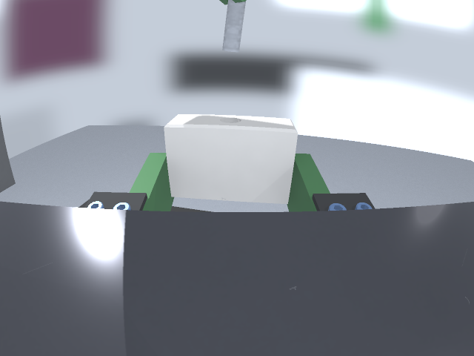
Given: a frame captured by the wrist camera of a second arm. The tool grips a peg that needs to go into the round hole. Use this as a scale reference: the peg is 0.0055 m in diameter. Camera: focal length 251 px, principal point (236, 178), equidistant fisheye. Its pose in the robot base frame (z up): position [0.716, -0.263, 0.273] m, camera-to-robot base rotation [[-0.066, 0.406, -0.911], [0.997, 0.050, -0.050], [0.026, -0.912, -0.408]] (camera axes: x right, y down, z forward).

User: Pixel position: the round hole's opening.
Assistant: (230, 120)
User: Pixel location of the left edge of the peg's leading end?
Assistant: (222, 50)
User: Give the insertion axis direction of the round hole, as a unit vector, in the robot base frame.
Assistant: [-0.07, -0.01, -1.00]
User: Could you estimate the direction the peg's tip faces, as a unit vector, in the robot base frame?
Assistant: [-0.17, -0.11, -0.98]
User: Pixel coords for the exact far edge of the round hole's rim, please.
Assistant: (230, 117)
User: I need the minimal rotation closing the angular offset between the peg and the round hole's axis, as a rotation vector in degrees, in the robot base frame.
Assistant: [6, -6, 0]
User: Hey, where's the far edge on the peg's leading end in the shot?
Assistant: (230, 50)
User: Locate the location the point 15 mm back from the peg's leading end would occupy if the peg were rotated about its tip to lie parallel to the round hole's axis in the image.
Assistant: (231, 7)
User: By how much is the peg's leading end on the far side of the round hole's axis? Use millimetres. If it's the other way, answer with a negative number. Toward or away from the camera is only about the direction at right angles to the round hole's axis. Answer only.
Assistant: -0.6
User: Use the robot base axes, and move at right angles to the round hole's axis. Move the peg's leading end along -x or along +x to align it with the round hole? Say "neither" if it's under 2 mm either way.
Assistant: neither
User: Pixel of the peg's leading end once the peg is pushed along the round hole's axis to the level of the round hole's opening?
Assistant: (229, 120)
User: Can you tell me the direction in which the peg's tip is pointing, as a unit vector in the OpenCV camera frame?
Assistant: [-0.12, 0.82, 0.56]
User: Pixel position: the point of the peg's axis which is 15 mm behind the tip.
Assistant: (236, 6)
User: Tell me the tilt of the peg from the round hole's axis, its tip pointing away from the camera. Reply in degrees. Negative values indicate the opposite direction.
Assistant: 6
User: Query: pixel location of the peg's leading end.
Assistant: (230, 50)
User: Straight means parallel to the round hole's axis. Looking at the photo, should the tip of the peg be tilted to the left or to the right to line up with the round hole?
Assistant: To the right.
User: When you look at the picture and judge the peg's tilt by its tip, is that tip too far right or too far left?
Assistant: The tip is too far left.
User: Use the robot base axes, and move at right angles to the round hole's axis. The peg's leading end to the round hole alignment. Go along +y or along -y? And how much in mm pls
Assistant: +y, 0.4 mm
